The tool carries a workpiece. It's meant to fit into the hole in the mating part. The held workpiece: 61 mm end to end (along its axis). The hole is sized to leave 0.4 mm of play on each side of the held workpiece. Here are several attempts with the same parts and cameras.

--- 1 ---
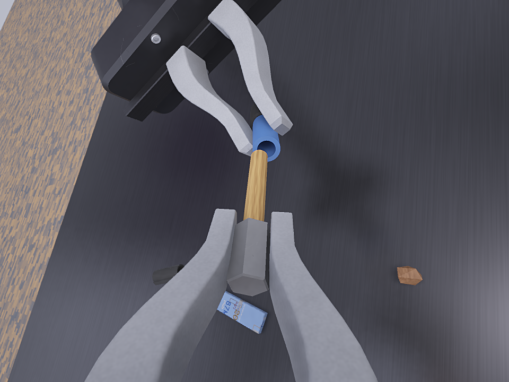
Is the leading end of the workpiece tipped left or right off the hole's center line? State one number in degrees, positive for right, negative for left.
4.7
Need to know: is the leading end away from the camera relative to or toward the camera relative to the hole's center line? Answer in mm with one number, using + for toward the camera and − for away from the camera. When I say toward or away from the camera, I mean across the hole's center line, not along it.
-3

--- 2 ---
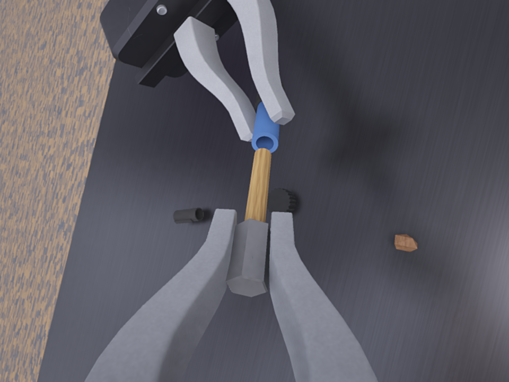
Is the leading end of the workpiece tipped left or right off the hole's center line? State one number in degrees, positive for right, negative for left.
0.0

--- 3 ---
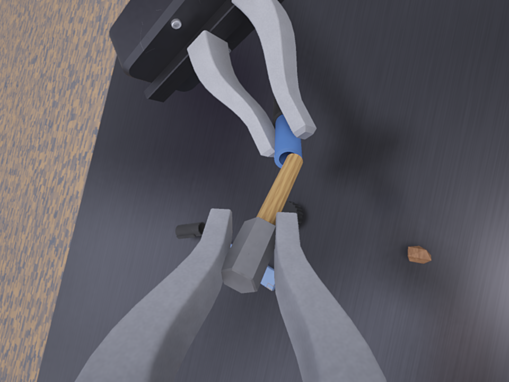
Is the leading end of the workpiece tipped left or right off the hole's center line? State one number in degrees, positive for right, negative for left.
17.6
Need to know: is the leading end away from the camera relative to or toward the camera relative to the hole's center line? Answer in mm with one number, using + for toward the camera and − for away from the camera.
0

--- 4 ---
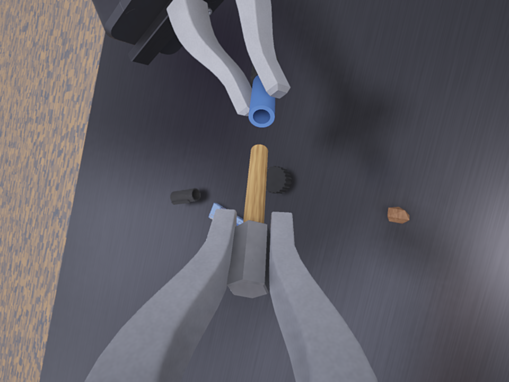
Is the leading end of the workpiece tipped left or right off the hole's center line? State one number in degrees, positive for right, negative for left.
0.0
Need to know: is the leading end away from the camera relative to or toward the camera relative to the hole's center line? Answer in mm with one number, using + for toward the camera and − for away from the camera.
-4

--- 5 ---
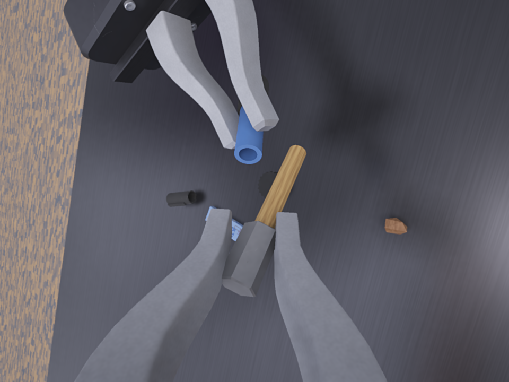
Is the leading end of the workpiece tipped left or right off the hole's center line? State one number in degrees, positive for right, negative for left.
19.1
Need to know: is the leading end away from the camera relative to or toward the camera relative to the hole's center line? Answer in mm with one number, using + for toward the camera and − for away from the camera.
5

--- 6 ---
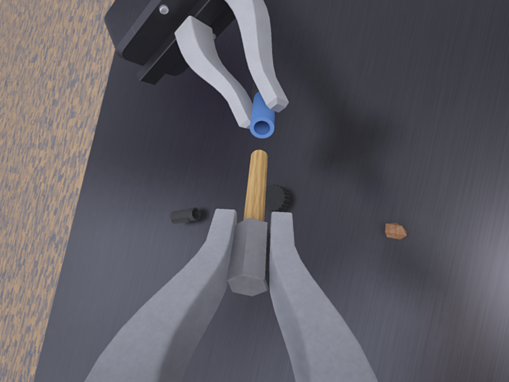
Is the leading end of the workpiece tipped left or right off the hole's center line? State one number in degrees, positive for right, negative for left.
0.0
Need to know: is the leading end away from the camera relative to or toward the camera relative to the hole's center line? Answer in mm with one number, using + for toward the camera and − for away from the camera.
0

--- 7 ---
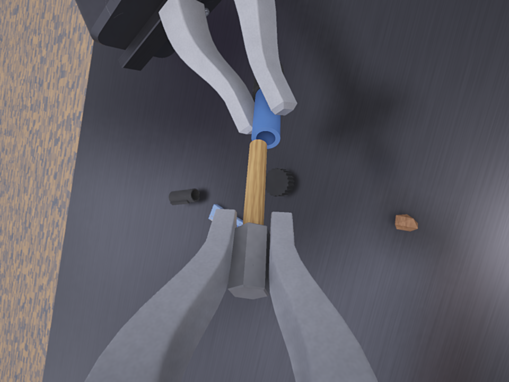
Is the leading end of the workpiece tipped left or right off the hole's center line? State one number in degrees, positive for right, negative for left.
-0.3
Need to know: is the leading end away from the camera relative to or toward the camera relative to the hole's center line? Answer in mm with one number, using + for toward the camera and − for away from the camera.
-2

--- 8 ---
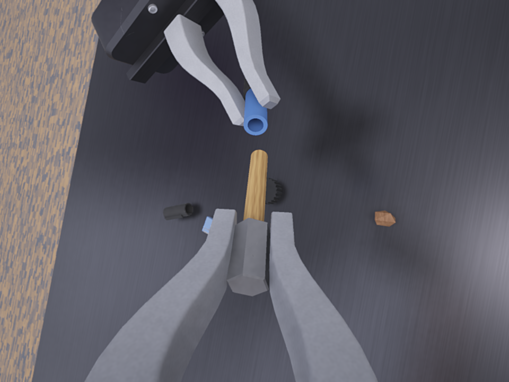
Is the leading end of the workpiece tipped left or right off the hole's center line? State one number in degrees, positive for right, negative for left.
3.0
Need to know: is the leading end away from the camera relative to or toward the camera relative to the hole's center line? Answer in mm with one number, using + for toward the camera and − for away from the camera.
2
